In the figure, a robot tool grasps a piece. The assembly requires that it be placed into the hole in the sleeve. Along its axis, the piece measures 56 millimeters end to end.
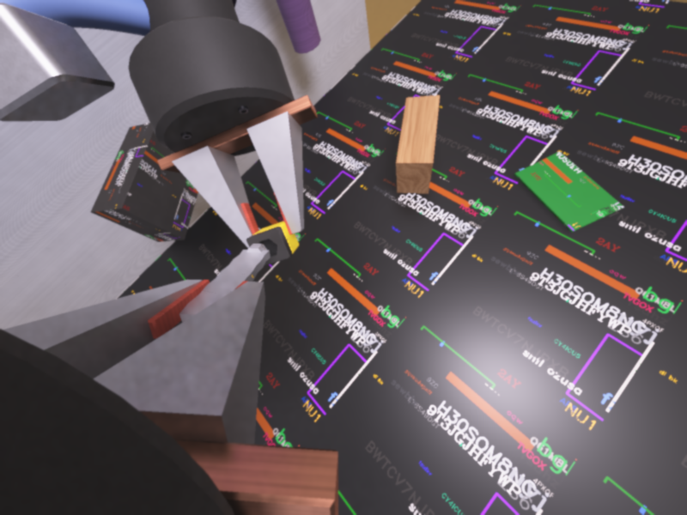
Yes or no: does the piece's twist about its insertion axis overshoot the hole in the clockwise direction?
Yes
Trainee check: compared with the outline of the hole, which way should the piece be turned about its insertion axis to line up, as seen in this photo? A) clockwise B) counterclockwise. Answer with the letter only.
B
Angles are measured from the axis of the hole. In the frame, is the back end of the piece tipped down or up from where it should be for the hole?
down
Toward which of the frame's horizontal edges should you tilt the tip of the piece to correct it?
Toward the bottom edge
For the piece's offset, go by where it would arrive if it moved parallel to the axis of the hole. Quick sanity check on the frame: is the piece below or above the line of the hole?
Above
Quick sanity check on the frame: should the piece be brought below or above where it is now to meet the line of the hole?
Below
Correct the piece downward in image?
Yes
